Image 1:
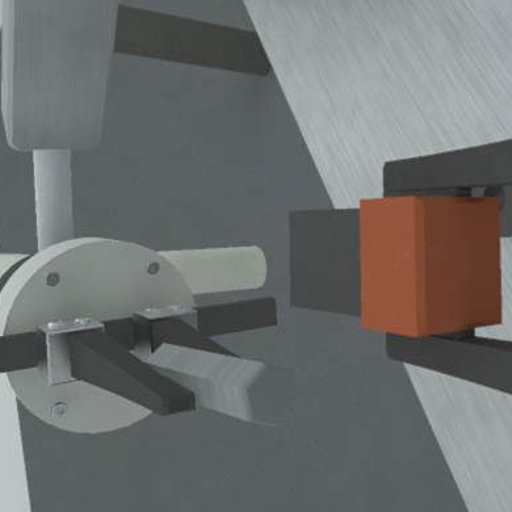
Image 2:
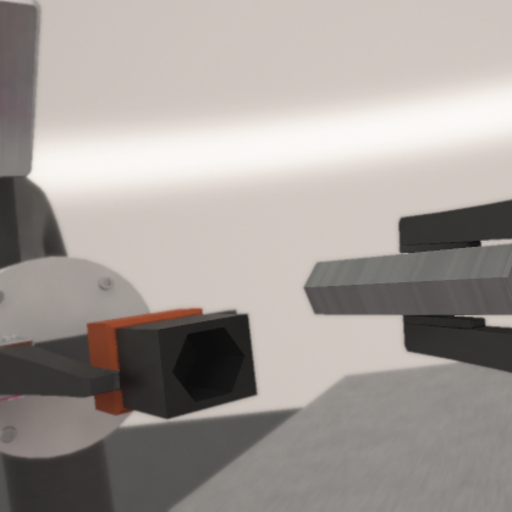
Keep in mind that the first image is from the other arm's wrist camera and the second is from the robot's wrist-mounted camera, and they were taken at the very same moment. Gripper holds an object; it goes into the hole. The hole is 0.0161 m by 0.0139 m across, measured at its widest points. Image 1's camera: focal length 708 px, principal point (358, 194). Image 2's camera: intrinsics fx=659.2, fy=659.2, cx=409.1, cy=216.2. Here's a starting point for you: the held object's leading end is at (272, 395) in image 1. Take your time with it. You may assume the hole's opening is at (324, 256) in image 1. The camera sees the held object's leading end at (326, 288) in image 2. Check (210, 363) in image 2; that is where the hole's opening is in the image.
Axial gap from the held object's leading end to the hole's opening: 3.3 mm

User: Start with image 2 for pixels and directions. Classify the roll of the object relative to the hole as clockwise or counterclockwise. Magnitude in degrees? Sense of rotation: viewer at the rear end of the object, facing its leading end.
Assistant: 10.2° clockwise

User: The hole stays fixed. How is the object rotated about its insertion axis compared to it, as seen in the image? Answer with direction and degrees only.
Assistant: clockwise 10.2 degrees

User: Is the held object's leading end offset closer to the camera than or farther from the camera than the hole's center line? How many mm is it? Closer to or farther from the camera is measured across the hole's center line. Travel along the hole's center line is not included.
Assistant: 26.3 mm farther
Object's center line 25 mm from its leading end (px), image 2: (400, 285)

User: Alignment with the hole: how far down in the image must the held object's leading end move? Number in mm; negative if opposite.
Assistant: +16.3

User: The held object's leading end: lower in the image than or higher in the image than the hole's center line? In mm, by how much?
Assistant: 16.3 mm higher
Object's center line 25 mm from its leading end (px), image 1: (219, 381)
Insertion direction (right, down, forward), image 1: [0.61, -0.04, -0.79]
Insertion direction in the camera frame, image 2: [-0.66, 0.12, 0.74]

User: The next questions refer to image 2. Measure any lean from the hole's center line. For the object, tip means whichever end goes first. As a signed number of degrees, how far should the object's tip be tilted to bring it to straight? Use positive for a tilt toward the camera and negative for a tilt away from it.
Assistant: -3.0°

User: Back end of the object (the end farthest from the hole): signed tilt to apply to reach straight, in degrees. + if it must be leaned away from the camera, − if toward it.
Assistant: -3.0°
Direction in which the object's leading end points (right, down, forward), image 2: [-0.70, 0.11, 0.70]
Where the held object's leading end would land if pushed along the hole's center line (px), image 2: (318, 289)
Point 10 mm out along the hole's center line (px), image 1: (299, 255)
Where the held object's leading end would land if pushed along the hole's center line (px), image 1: (280, 398)

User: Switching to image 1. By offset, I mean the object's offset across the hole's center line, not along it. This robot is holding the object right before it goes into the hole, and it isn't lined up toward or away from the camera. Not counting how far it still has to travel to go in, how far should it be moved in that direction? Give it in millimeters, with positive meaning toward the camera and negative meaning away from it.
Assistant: -3.9 mm

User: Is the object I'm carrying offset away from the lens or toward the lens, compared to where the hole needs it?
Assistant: It's offset toward the lens.

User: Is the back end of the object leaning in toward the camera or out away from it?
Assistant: away

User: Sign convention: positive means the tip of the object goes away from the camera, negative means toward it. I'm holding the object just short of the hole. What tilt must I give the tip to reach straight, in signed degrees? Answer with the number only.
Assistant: 1.7
